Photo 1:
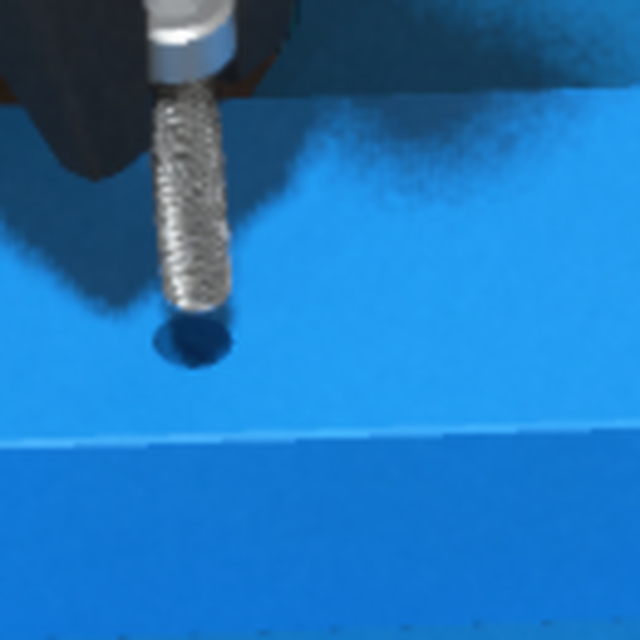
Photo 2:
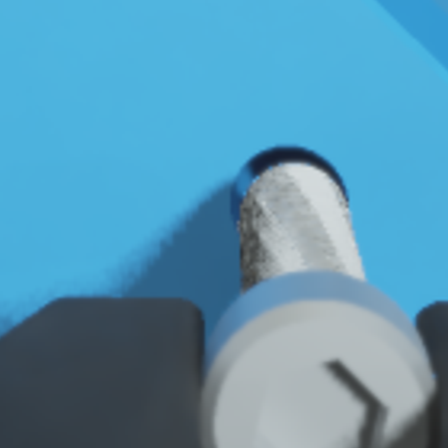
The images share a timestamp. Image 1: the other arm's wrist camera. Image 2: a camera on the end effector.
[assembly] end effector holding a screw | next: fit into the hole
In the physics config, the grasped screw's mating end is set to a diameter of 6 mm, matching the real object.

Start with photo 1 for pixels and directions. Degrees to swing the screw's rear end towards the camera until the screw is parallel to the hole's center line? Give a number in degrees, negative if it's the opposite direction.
-4

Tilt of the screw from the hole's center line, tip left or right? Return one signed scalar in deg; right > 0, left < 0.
4

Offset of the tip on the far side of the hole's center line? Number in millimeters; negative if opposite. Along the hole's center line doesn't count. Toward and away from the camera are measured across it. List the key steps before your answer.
Photo 1: tip at [197, 289], hole at [192, 341]
Photo 2: tip at [293, 216], hole at [289, 205]
Let g be the gap along the axis, d the offset away from photo 1's camera, and s the offset to the right in photo 1
s ≈ 0.4 mm
In photo 1 it looks 4.3 mm out along the axis: 0.75 g + 0.66 d = 4.3
In photo 2 it looks 0.5 mm out along the axis: 0.25 g + 0.82 d - 0.52 s = 0.5
Solving: g = 6.8 mm, d = -1.2 mm
So: -1.2
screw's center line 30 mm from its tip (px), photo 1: [175, 13]
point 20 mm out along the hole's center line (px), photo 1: [193, 154]
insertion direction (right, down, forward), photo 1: [0.01, 0.86, 0.50]
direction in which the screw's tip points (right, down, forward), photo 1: [0.08, 0.82, 0.57]
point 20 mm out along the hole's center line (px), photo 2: [259, 311]
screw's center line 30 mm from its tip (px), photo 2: [319, 412]
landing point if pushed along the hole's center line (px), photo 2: [301, 185]
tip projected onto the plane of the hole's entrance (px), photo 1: [197, 351]

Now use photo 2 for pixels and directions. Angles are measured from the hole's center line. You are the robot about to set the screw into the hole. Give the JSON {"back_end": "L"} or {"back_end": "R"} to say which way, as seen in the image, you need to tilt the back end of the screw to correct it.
{"back_end": "L"}

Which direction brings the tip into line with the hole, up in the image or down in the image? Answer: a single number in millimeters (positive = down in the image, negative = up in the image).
1.1

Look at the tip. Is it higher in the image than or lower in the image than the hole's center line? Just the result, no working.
higher

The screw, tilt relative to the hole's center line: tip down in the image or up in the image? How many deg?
0 deg

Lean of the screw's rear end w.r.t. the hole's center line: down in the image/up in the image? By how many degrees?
0 deg
